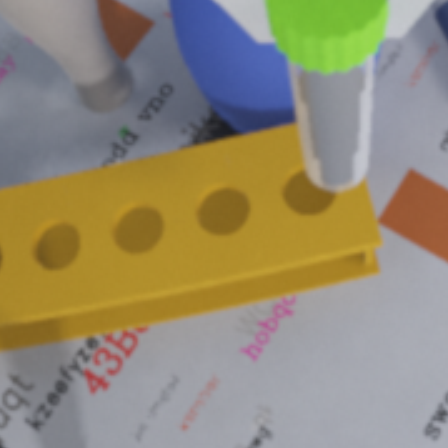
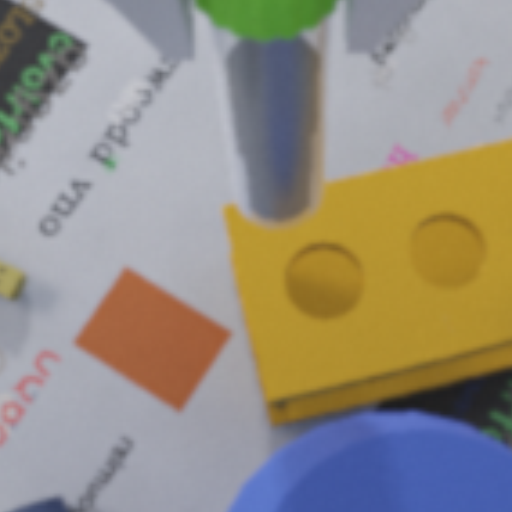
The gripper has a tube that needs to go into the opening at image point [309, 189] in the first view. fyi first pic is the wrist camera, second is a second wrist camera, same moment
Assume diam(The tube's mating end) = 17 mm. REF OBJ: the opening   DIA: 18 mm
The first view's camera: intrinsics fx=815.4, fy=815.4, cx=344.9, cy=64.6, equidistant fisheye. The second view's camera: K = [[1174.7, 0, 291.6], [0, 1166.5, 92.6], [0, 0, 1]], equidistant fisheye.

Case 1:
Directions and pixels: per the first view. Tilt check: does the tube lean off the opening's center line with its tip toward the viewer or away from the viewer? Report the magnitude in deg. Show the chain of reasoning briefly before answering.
If it were straight, the tube would be seen about 20° from end-on
It's seen about 18° from end-on
Its upper end leans 20 - 18 = 2° toward the viewer, so its tip points away from the viewer
Final answer: away, 2°

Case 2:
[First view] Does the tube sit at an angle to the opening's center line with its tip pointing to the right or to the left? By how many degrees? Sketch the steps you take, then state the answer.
Tip at (336, 162)
50 mm back along its center line: (332, 87)
If it were straight, that would be at (328, 80)
The difference has a component of 2.2 px to the right
At about 4.71 px/mm, that's 2.2 / 4.71 = 0.5 mm
Its upper end leans asin(0.5 / 50) = 1° that way, so its tip points to the left
Final answer: left, 1°

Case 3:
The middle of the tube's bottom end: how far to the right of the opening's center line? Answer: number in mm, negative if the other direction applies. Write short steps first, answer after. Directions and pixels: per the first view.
Tip at (336, 162), opening at (309, 189)
Gap along the axis ≈ 43.9 mm
Pushed straight in, it lands at (340, 209)
Its miss has a component of 28.1 px to the right
Scale that way ≈ 3.12 px/mm
Offset = 28.1 / 3.12 = 9.0 mm
Final answer: 9.0

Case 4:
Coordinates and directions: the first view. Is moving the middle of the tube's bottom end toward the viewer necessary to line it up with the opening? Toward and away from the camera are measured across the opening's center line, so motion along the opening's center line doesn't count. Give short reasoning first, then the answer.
The first view: tip at (336, 162), opening at (309, 189)
The second view: tip at (278, 188), opening at (324, 280)
Let g be the gap along the axis, d the offset away from the first view's camera, and s the offset to the right in the first view
s ≈ 9.0 mm
In the first view it looks 5.7 mm out along the axis: 0.32 g + 0.95 d - 0.05 s = 5.7
In the second view it looks 16.1 mm out along the axis: 0.25 g - 0.93 d - 0.28 s = 16.1
Solving: g = 43.7 mm, d = -8.3 mm
Final answer: no

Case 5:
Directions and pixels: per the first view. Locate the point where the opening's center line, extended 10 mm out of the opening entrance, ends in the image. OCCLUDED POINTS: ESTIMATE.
(307, 178)

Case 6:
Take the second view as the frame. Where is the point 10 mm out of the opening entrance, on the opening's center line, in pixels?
(326, 269)

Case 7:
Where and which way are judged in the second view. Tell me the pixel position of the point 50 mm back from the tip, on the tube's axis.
(272, 72)

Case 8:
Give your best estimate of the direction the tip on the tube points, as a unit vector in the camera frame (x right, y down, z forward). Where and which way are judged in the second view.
[0.01, 0.43, 0.90]

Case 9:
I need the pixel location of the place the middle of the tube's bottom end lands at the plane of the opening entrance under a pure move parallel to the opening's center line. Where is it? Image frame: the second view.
(279, 250)

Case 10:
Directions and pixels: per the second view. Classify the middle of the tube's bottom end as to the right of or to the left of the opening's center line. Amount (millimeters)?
left, 10.1 mm

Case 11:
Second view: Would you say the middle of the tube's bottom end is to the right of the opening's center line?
no
